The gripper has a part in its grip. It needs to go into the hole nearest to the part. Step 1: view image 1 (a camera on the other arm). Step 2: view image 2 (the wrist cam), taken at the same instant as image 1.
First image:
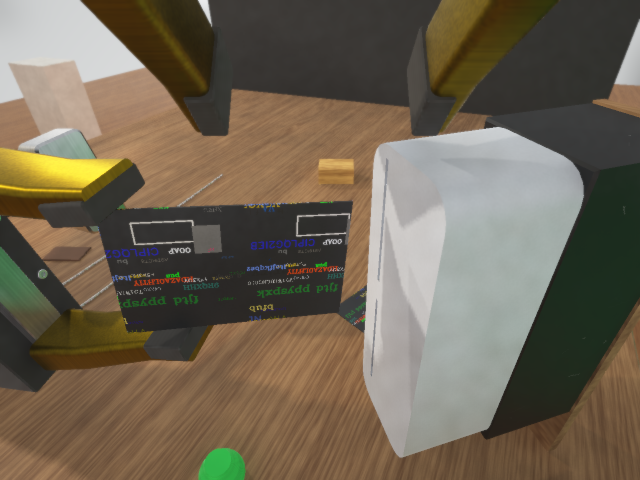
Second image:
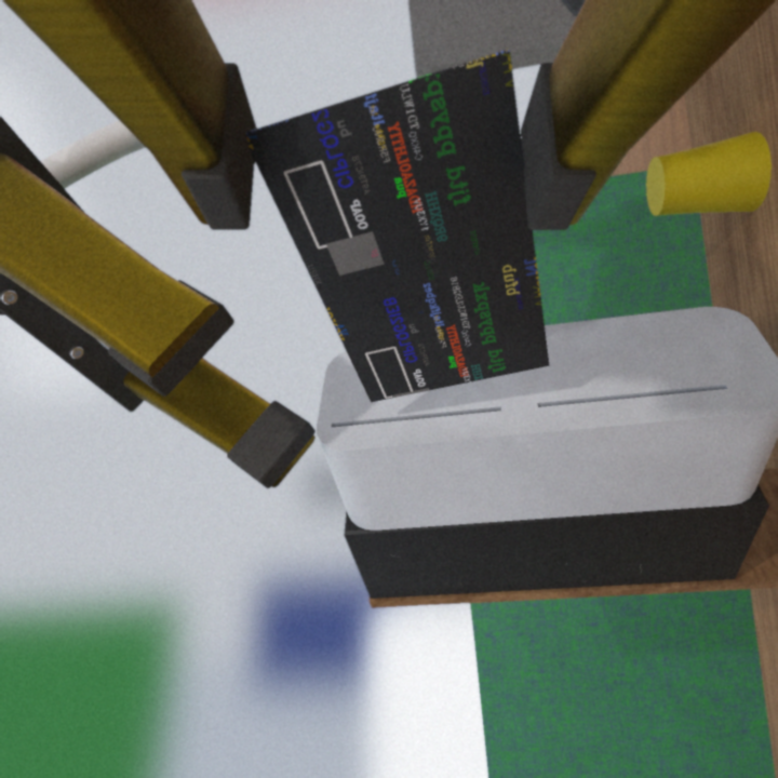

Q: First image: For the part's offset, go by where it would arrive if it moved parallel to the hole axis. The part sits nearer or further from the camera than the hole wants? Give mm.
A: Further, 10.6 mm.

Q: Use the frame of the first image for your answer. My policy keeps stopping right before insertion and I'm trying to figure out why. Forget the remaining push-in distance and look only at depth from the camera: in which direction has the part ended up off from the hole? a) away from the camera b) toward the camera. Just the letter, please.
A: a

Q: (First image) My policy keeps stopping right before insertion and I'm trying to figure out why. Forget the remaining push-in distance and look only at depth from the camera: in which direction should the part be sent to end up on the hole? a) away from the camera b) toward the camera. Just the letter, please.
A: b

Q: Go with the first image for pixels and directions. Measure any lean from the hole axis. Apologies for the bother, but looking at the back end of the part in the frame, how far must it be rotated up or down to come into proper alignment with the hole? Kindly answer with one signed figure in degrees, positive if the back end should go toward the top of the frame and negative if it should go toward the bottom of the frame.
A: -7°

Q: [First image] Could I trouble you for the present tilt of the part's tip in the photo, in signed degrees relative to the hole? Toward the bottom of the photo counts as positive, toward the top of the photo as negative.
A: +7°

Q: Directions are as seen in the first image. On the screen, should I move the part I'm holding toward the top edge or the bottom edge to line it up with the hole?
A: top
